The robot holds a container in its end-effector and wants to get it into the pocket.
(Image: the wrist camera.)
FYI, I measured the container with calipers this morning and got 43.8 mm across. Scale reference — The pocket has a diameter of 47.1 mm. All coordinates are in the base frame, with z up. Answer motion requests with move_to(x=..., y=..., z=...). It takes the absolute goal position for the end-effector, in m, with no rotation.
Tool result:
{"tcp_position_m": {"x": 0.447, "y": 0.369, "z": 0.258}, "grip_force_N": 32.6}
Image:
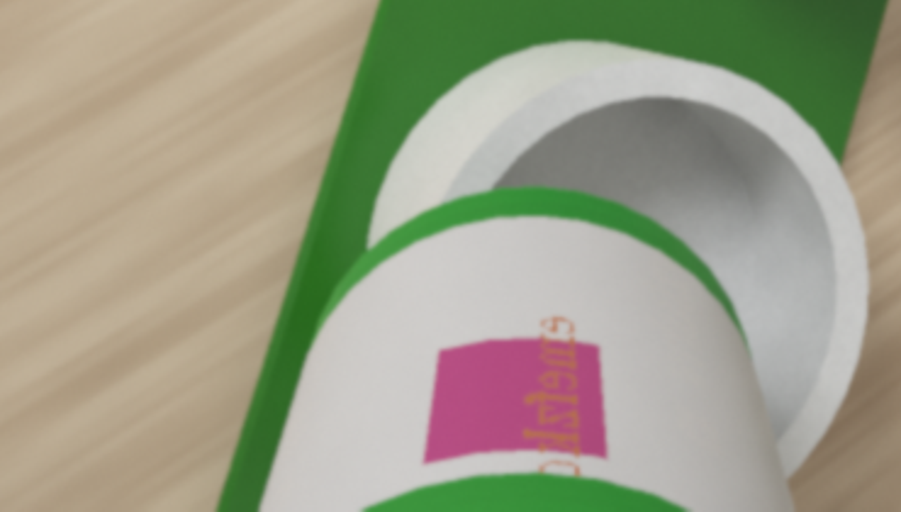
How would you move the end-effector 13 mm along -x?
move_to(x=0.434, y=0.369, z=0.258)

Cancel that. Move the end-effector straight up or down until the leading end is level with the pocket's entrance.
move_to(x=0.447, y=0.369, z=0.243)
